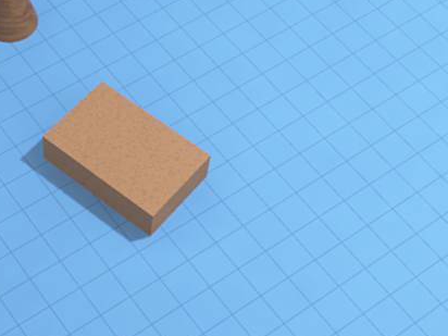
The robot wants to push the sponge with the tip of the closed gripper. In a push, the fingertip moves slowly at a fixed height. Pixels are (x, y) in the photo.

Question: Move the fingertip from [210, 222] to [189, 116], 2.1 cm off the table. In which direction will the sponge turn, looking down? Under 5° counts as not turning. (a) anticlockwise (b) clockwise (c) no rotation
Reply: a
